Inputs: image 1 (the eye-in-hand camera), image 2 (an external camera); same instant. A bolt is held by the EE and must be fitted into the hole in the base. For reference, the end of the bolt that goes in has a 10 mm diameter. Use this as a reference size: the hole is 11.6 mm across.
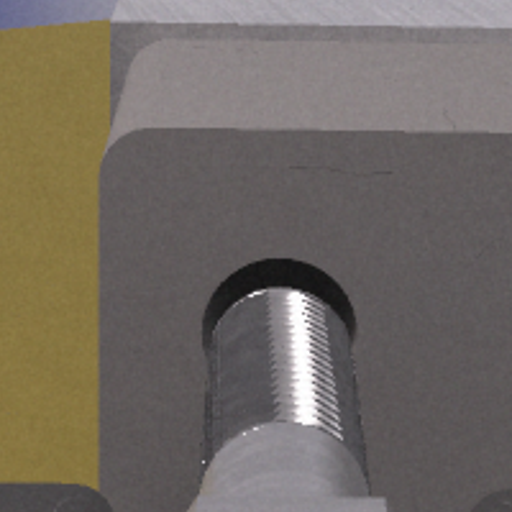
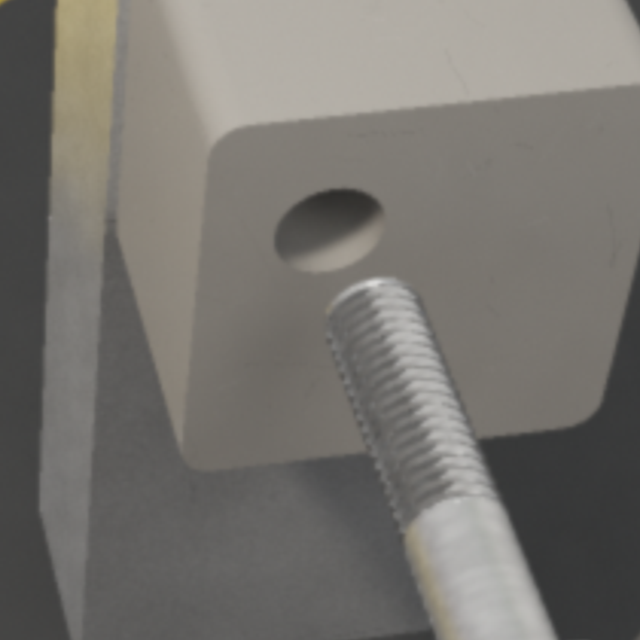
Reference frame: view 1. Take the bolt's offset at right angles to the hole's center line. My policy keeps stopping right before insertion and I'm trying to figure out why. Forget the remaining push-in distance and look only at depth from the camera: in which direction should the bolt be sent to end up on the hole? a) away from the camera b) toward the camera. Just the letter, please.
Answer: a
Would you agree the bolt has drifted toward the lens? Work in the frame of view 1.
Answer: Yes
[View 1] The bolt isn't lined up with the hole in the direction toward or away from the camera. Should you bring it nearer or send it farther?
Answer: Farther
